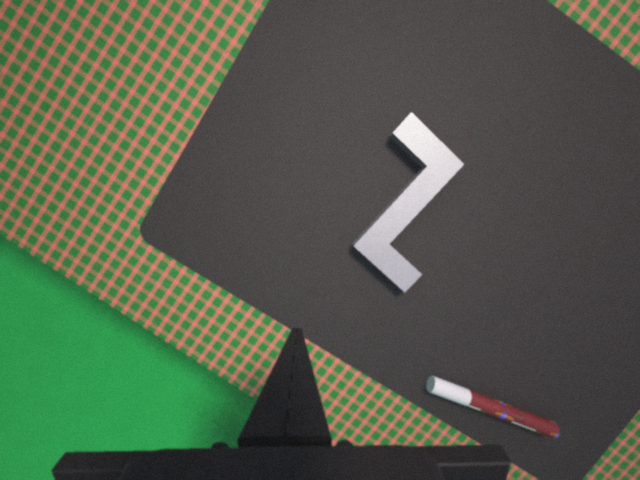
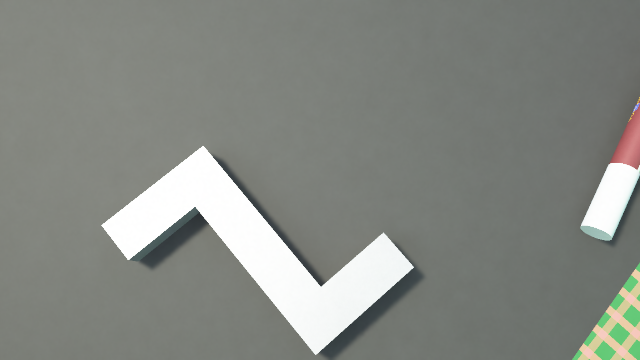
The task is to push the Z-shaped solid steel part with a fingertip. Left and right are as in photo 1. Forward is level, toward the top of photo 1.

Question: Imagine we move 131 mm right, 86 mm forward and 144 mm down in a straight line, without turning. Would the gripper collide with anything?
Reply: Yes
